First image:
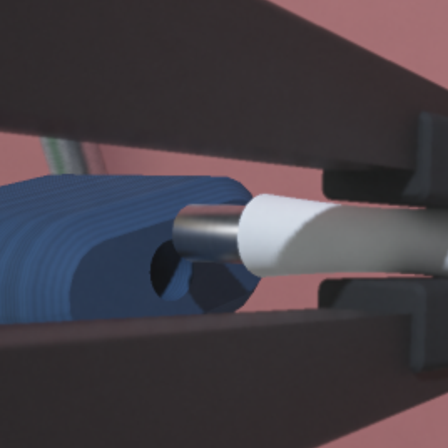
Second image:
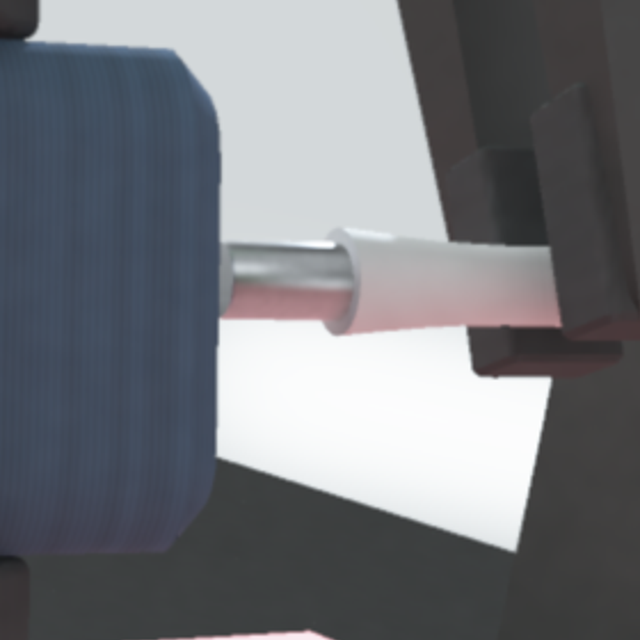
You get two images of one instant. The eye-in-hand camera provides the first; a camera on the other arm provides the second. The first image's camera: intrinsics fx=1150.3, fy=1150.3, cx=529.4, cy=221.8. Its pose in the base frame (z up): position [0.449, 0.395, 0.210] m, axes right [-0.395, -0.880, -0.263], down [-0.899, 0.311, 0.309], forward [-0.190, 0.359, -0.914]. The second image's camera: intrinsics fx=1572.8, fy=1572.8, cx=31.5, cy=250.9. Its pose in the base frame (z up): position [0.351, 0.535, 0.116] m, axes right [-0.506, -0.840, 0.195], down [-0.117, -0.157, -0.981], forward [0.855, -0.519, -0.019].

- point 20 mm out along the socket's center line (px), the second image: [459, 289]
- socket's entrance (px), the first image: [172, 270]
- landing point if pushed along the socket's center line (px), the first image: [164, 231]
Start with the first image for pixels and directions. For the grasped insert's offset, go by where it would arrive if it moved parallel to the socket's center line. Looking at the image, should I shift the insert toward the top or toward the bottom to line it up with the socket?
Shift it toward the bottom of the image.
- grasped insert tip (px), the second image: [219, 279]
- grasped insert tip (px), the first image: [191, 232]
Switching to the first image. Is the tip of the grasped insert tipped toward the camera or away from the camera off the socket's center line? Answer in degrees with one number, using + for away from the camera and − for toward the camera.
0
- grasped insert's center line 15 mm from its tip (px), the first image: [316, 237]
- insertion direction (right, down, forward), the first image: [-0.90, -0.03, 0.43]
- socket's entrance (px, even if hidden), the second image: [191, 283]
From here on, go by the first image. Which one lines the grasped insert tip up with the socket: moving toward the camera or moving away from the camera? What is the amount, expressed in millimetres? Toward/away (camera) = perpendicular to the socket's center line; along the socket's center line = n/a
1.5 mm away
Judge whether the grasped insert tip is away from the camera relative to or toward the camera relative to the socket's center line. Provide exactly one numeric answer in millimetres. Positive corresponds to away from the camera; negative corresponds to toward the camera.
-1.5
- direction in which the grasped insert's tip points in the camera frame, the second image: [-0.97, -0.02, -0.23]
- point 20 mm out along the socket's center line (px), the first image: [337, 279]
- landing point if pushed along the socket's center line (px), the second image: [172, 278]
